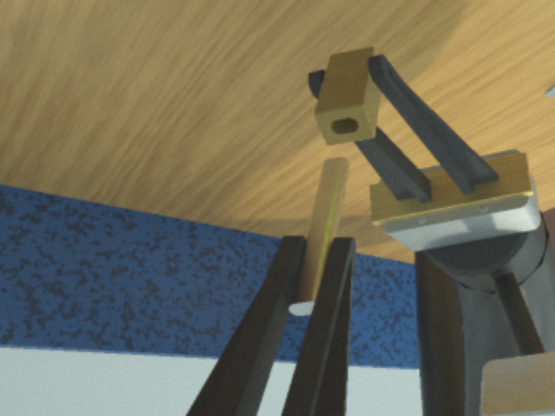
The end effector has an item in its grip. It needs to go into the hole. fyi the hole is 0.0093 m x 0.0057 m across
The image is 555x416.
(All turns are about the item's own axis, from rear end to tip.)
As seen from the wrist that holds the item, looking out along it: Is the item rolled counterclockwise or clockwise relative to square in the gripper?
counterclockwise

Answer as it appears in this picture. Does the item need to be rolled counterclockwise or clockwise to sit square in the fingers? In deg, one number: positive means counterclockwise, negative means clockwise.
-13
